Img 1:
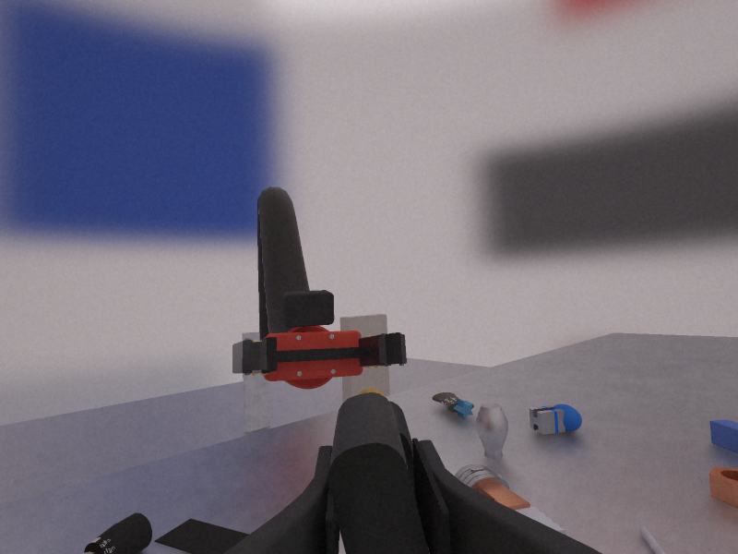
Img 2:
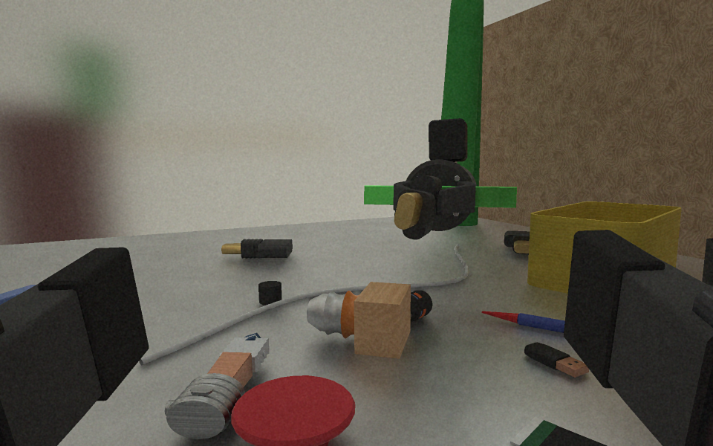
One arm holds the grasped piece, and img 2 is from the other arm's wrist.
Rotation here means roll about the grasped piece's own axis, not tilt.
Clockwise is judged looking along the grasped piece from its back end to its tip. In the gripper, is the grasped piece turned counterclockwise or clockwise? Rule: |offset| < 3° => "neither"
Counterclockwise
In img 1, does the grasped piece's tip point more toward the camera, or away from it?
Away
